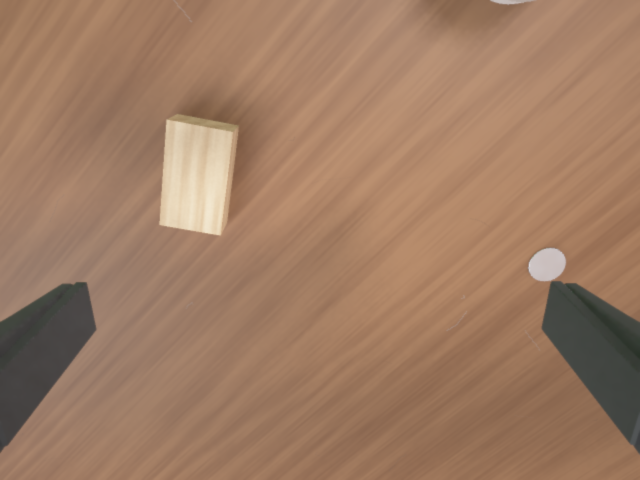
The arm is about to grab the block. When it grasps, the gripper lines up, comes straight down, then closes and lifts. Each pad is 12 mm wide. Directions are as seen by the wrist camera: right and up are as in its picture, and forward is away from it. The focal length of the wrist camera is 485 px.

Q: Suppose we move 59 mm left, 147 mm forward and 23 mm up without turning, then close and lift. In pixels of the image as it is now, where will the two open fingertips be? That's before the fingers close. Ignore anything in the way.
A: [110, 223] and [303, 223]

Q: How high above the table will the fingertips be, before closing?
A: 9 mm

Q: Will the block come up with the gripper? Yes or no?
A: Yes
